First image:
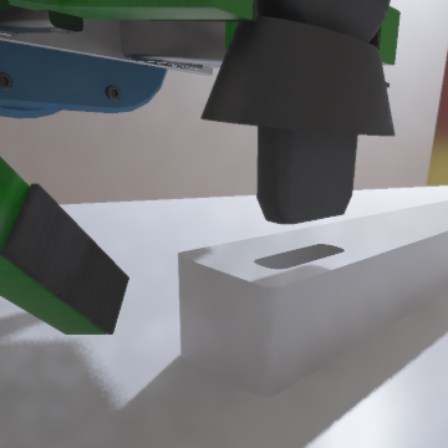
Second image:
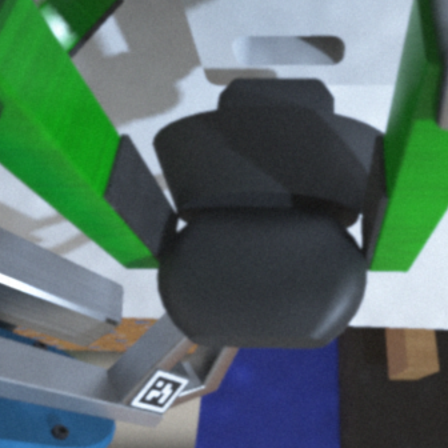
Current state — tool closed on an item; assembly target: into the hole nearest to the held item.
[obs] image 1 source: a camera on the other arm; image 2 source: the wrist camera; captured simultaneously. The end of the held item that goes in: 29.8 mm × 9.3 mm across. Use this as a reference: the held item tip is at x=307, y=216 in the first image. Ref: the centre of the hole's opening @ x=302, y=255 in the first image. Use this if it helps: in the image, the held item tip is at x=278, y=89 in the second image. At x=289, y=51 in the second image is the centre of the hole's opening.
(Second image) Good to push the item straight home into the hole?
No. Shift the item 2.4 mm right and 3.0 mm closer to the camera. Then push it straight in.

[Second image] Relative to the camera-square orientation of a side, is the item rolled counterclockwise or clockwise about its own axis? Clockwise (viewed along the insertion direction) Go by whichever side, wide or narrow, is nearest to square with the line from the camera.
Counterclockwise
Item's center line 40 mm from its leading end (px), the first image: x=317, y=31
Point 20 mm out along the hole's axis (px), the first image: x=308, y=177
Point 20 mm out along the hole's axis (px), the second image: x=286, y=107
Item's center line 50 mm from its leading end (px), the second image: x=264, y=264
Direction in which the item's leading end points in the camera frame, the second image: [0.02, -0.89, 0.45]
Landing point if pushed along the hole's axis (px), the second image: x=279, y=59
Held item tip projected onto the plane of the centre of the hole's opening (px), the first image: x=304, y=259
